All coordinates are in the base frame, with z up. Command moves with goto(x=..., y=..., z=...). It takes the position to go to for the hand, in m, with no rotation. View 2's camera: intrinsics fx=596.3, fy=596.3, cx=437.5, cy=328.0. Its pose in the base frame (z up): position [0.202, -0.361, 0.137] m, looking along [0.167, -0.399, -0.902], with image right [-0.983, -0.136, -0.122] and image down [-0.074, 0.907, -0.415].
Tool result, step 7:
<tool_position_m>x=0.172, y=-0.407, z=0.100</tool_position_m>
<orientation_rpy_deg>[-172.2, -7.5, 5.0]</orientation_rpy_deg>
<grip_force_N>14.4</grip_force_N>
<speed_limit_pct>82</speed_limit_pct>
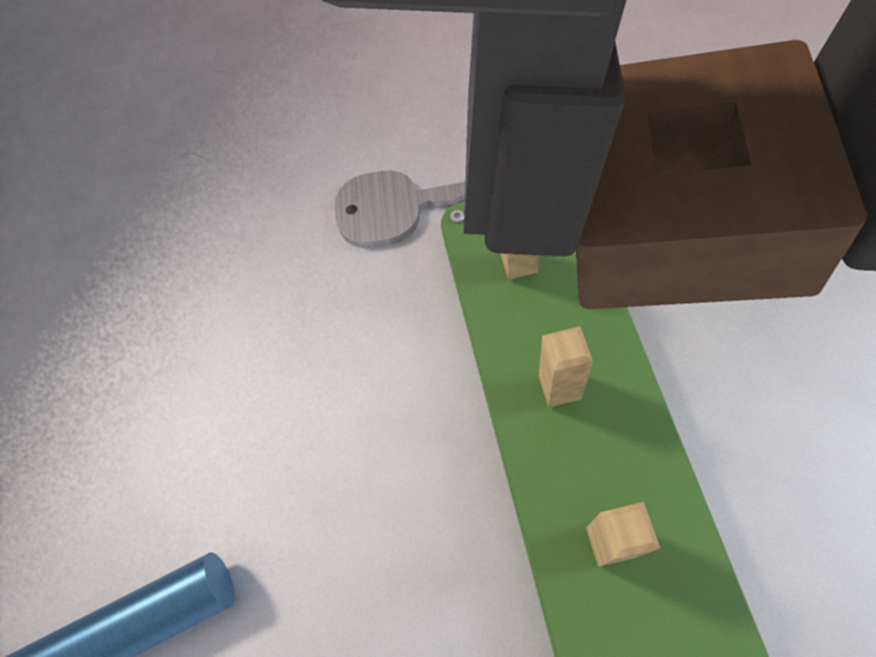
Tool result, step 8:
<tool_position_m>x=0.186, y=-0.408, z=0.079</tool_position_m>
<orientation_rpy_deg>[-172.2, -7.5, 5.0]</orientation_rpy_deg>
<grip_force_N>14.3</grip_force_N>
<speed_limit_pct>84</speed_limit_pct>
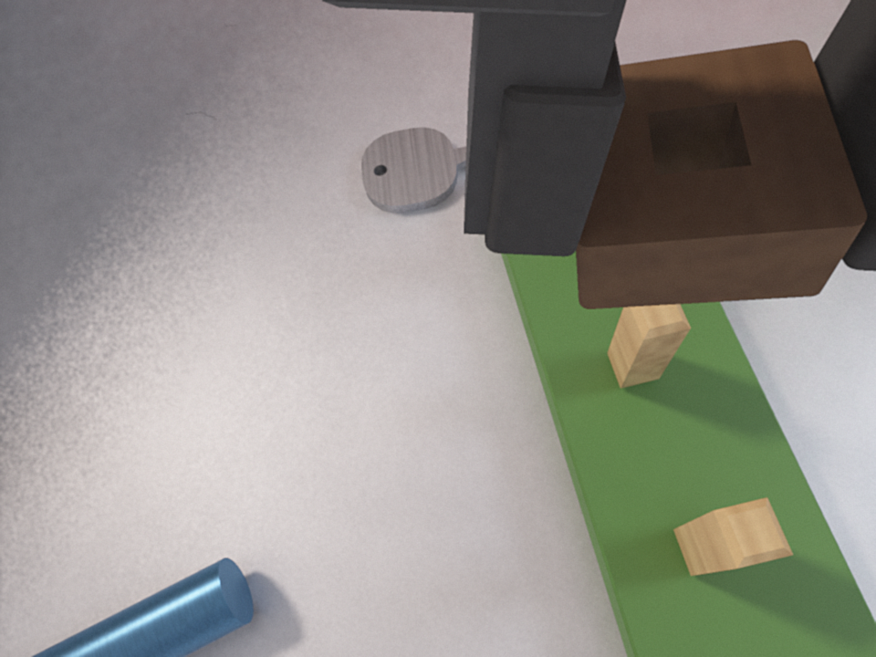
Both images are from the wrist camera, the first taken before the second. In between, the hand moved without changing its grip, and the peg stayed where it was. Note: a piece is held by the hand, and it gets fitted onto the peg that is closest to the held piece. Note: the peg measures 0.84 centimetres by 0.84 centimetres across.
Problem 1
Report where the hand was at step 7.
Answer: x=0.172, y=-0.407, z=0.100
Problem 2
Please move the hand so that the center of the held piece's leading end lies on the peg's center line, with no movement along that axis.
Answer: goto(x=0.182, y=-0.411, z=0.079)
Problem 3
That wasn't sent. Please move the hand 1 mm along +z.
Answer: goto(x=0.186, y=-0.408, z=0.080)
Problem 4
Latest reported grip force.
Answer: 14.3 N
